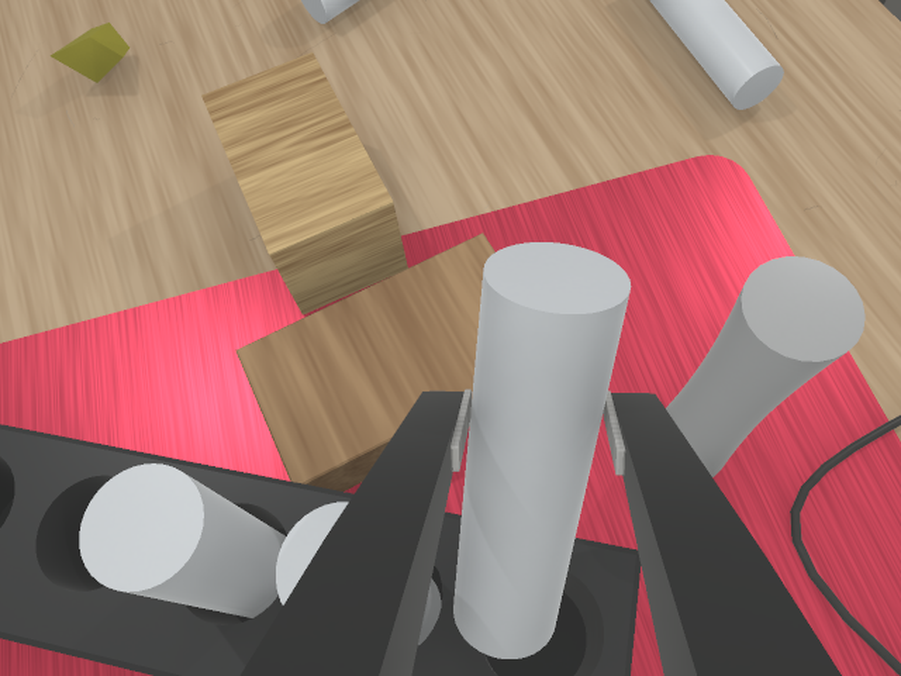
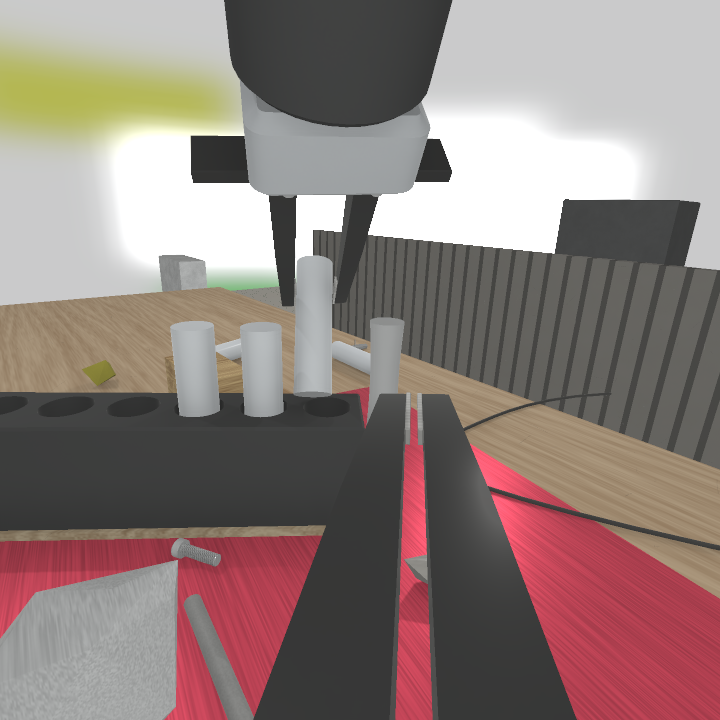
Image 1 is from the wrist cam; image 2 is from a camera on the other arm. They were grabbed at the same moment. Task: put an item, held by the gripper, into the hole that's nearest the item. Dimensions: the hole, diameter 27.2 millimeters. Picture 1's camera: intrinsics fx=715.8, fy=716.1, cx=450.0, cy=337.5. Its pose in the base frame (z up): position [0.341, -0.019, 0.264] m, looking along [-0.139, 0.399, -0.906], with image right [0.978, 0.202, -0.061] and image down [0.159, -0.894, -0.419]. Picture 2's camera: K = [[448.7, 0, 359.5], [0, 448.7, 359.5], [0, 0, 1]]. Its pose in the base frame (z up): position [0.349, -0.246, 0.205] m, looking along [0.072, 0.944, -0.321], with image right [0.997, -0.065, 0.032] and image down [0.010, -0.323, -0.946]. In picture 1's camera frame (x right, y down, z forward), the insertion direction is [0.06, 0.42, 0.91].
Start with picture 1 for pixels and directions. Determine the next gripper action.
Tilt the item's tail end 6 degrees to the left and 31 degrees toward the bottom of the picture, pivoting on its tip. Shift the item 7.9 mm to the right and 3.0 mm toward the bottom of the picture. Then push it straight in.
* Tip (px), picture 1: [504, 611]
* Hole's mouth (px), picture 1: [541, 628]
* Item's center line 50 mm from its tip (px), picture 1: [532, 433]
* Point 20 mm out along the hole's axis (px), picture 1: [546, 623]
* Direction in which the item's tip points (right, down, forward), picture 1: [-0.05, 0.83, 0.56]
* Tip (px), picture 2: [312, 394]
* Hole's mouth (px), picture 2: [327, 406]
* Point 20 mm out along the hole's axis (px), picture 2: [327, 374]
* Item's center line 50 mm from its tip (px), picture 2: [313, 311]
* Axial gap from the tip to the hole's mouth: 7.0 mm
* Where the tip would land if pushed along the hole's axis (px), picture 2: [312, 405]
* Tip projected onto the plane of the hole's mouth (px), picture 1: [504, 613]
